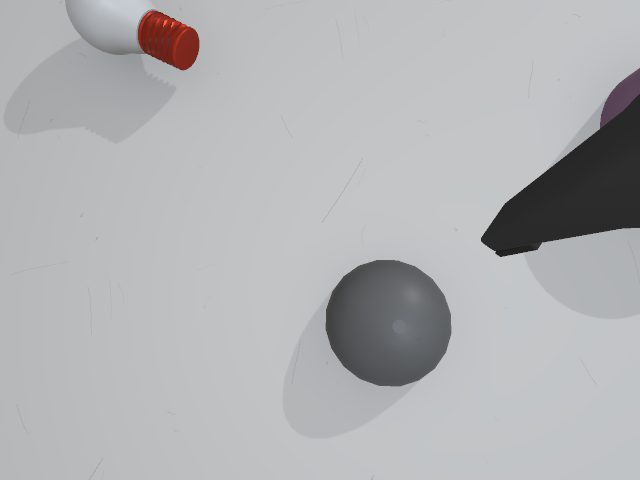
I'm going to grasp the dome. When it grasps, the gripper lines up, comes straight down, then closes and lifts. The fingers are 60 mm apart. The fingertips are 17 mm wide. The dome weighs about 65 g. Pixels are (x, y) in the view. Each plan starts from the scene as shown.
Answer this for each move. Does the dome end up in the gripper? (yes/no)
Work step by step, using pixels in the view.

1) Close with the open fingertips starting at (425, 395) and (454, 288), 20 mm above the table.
Way in: clear.
The fingers overlap it by 12 mm from their tips.
They meet a corner or a slope.
That's too steep for friction to hold.
Answer: no

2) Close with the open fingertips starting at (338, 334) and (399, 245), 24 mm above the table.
Way in: a finger hits the dome at (349, 344).
Answer: no
